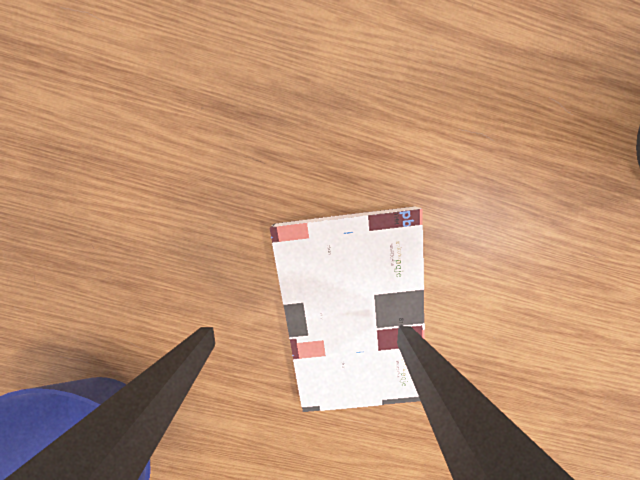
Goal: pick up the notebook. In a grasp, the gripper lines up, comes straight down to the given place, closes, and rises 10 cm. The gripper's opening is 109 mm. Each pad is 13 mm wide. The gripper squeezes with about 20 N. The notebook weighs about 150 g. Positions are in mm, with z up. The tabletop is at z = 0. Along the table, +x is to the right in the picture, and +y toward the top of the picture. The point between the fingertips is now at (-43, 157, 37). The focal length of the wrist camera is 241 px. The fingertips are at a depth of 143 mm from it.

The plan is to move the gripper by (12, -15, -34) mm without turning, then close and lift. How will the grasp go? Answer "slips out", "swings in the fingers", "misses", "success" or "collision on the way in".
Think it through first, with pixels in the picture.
Open fingertips: (252, 323) and (398, 323)
Their height above the table: 3 mm
Way in: a finger hits the notebook at (410, 324).
Answer: collision on the way in

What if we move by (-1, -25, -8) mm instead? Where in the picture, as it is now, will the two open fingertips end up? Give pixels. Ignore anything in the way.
(221, 361) and (388, 360)
